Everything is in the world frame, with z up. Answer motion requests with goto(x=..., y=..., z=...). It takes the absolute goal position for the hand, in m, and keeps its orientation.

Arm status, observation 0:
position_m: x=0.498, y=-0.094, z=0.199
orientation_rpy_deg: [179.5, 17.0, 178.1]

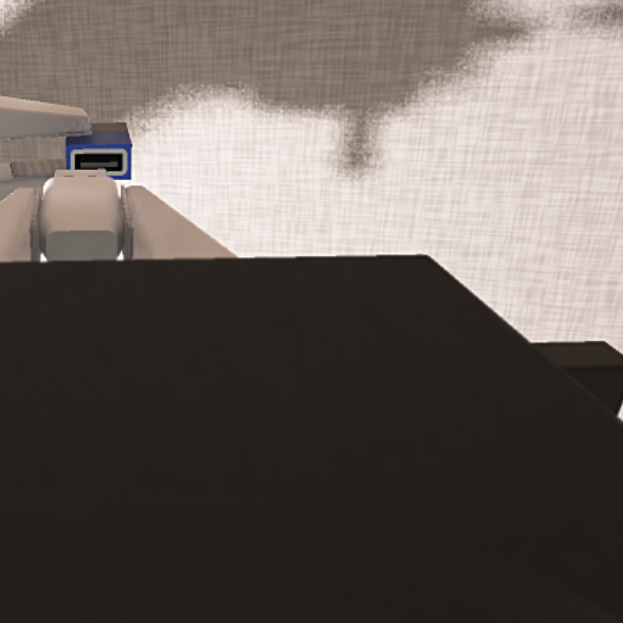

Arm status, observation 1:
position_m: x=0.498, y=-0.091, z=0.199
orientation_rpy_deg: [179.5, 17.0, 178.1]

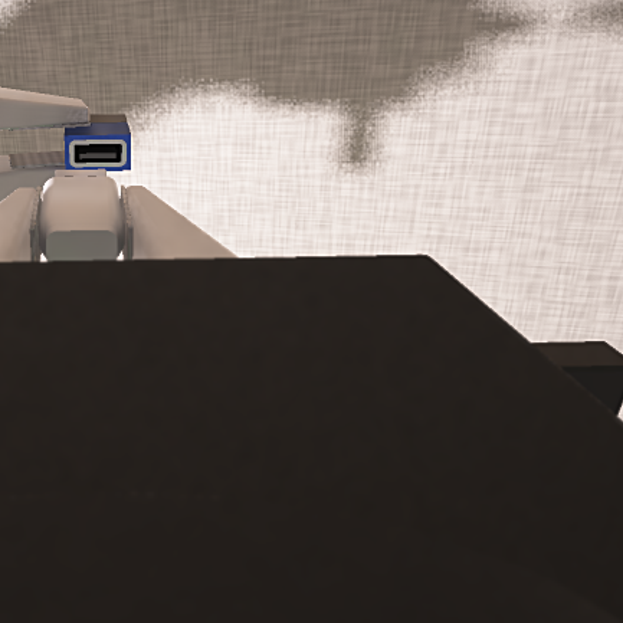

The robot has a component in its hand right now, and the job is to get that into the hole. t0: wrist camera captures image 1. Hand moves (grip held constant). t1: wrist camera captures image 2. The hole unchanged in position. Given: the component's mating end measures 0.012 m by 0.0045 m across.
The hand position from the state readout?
x=0.498, y=-0.091, z=0.199

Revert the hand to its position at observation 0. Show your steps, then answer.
Now at x=0.498, y=-0.091, z=0.199
Move by x=0.000, y=-0.003, z=0.000
x: 0.498 + 0.000 = 0.498
y: -0.091 - 0.003 = -0.094
z: 0.199 + 0.000 = 0.199
So: goto(x=0.498, y=-0.094, z=0.199)

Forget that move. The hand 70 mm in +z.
goto(x=0.498, y=-0.091, z=0.269)
